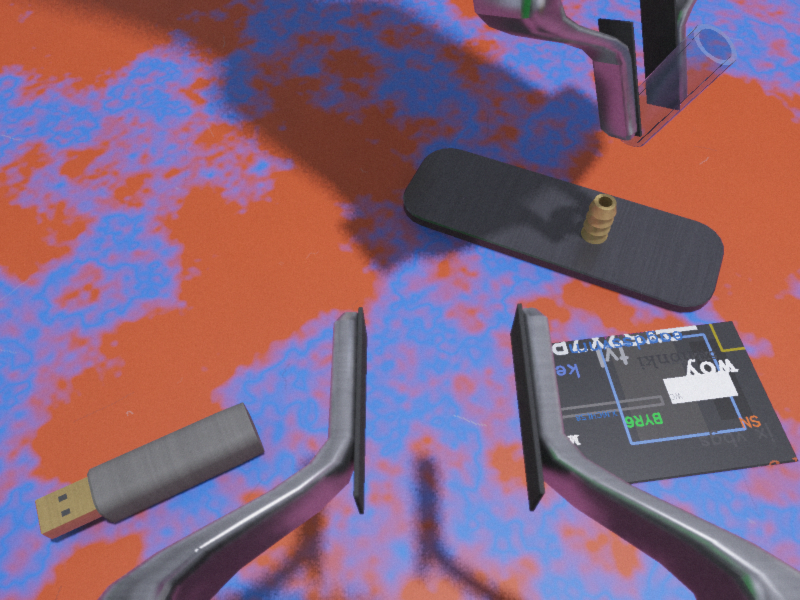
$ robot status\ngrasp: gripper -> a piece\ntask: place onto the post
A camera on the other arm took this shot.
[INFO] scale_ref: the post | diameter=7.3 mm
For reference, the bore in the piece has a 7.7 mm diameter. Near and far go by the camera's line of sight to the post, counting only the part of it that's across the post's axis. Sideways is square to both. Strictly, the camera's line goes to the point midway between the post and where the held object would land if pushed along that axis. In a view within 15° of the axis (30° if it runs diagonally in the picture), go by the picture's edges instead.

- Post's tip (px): (605, 201)
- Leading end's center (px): (628, 129)
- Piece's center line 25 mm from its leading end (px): (707, 51)
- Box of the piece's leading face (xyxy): [609, 111, 647, 147]
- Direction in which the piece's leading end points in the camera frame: [-0.33, 0.39, 0.86]
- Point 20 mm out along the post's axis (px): (625, 145)
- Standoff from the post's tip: 26.0 mm
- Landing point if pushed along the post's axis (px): (602, 204)
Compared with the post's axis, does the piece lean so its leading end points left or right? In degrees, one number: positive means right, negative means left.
-22
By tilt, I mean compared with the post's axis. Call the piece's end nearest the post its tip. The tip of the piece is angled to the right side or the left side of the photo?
It is angled to the left side.
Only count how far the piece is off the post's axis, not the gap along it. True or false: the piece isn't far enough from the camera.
True
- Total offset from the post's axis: 1.4 mm
